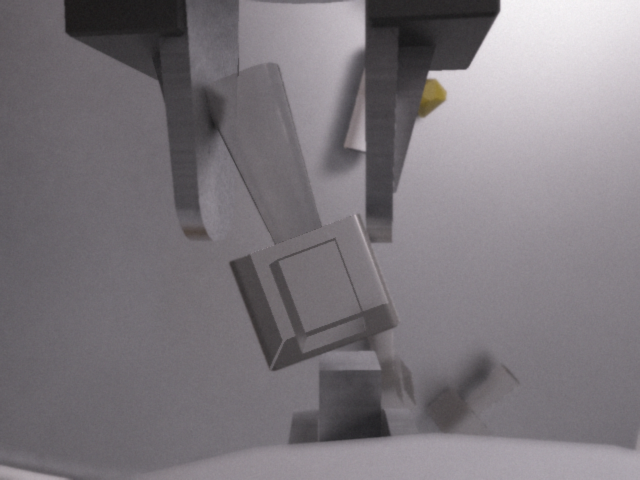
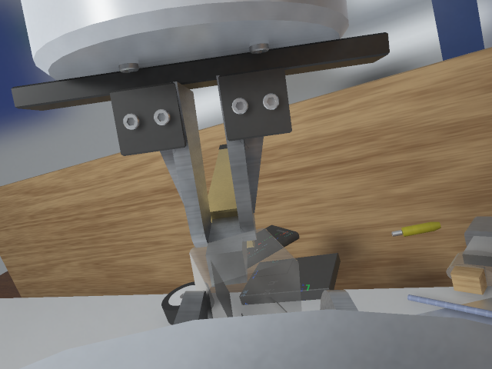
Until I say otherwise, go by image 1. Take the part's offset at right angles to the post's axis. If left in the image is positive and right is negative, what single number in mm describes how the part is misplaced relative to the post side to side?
+2.2 mm

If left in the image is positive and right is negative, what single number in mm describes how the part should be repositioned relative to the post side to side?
-2.2 mm

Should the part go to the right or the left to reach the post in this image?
The right

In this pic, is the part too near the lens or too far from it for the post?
Too near

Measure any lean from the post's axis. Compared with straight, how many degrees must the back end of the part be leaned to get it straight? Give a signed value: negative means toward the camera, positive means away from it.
-2°

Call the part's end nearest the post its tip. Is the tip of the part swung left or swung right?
It's swung right.
